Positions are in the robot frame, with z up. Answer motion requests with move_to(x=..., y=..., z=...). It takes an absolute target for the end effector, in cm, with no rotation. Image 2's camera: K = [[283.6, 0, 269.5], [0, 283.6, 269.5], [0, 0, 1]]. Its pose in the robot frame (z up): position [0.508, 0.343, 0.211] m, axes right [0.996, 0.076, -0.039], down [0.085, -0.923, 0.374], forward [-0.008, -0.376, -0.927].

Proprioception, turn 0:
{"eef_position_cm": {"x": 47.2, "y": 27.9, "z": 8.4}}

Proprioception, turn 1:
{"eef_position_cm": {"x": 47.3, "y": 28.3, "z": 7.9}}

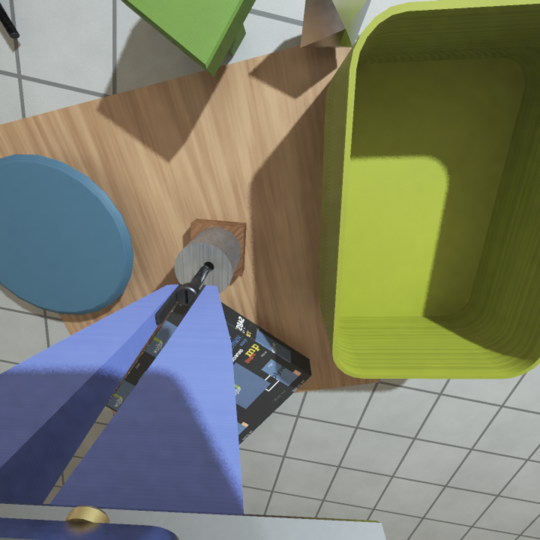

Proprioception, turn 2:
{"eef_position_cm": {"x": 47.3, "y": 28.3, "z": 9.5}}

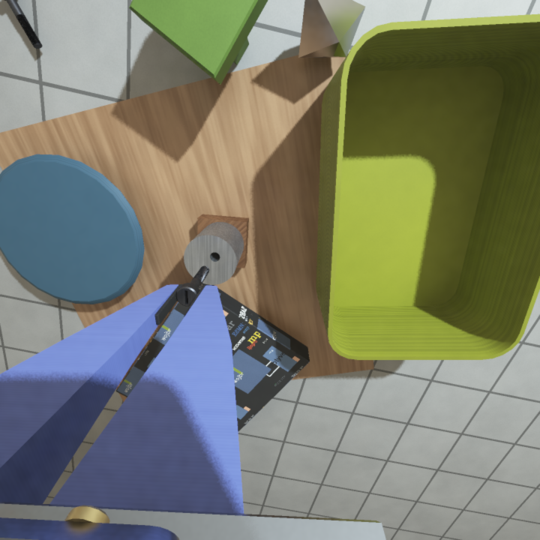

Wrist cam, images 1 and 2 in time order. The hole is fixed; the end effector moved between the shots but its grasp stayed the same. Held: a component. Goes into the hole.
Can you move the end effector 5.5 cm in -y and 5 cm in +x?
move_to(x=52.3, y=22.8, z=9.5)
